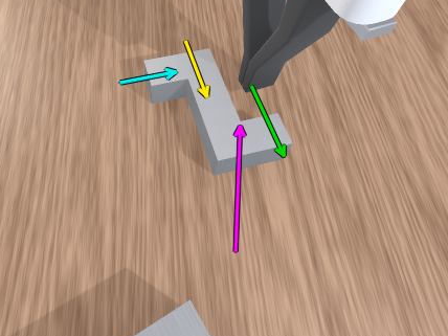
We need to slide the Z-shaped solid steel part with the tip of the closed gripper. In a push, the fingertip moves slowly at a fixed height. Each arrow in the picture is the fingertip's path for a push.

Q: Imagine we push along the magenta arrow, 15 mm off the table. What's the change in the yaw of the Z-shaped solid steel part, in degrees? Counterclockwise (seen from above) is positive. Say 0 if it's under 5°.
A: 11
